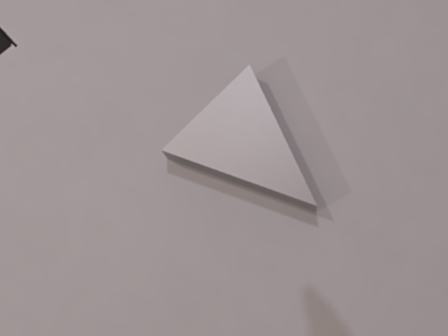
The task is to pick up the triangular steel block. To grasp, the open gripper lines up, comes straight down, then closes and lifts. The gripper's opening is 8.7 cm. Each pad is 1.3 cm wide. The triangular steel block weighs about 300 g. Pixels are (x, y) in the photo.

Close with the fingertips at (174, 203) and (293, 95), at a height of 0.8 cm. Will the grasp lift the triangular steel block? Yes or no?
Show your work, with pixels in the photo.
Way in: clear.
The fingers overlap it by 0.6 cm from their tips.
Width at the pads: 5.0 cm
Once gripped, the pads press on it about 25° from head-on.
Weight: about 300 g
Center of mass: (243, 143), 0.1 cm horizontally from the middle of where it's gripped
The pads can hold that.
Answer: Yes
